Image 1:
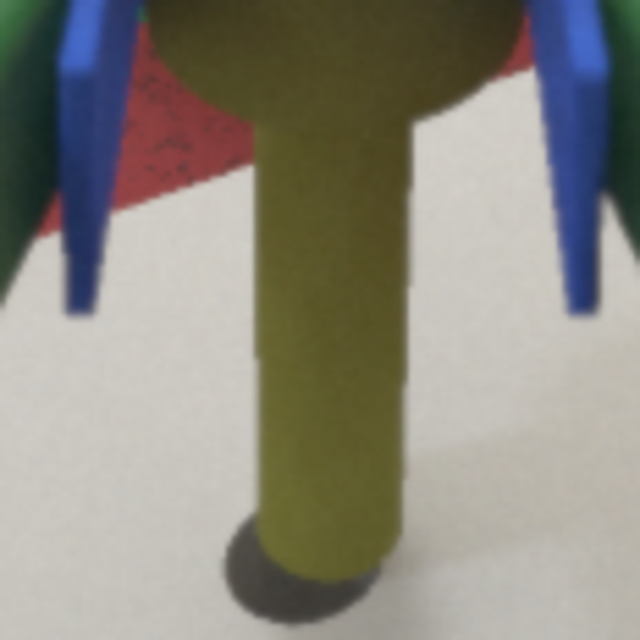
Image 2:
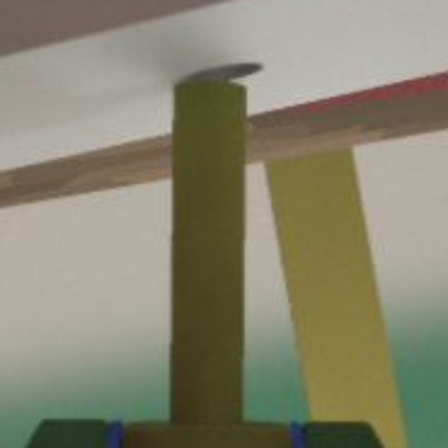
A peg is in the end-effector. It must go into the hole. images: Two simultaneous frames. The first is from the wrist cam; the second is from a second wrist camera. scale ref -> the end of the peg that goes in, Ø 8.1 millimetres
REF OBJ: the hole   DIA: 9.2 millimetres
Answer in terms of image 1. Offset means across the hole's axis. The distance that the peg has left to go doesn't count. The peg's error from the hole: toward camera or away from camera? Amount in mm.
Away from camera, 1.0 mm.
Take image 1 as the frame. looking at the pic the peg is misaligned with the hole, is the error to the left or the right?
to the right
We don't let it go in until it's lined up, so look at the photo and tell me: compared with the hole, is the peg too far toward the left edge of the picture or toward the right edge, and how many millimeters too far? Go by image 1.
Toward the right edge, 1.7 mm
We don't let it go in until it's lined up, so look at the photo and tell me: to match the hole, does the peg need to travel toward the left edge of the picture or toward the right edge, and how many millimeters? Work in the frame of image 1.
Toward the left edge, 1.7 mm
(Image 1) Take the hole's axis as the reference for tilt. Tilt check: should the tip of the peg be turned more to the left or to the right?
right
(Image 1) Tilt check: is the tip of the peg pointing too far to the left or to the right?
left
